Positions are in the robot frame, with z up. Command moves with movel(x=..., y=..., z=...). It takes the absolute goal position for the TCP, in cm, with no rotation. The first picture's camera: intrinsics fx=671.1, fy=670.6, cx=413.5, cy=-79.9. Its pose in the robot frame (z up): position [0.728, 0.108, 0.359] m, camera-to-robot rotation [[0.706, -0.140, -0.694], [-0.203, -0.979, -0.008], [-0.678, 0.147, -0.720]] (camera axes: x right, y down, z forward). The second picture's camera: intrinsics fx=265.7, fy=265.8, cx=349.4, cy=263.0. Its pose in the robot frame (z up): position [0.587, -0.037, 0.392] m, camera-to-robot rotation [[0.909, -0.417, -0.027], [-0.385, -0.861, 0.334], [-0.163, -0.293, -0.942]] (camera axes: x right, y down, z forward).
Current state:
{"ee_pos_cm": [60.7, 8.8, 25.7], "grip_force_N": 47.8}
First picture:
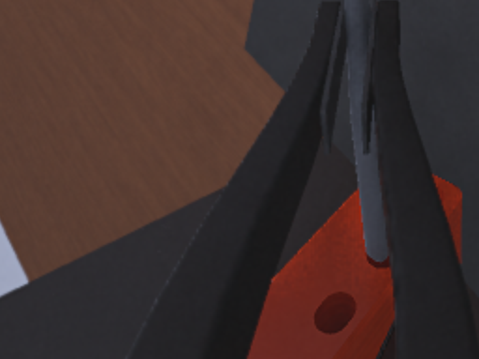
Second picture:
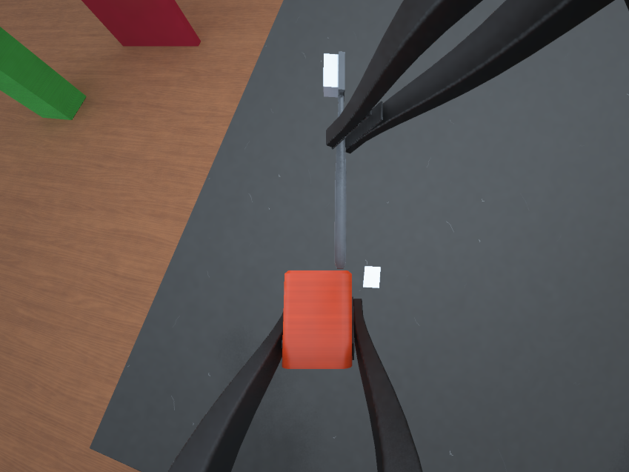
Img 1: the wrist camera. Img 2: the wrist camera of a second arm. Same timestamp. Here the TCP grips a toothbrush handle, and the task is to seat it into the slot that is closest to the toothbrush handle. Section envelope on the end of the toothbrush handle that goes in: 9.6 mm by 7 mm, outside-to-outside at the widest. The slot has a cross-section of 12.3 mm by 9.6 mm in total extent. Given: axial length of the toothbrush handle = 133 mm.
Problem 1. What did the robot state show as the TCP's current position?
[60.7, 8.8, 25.7]
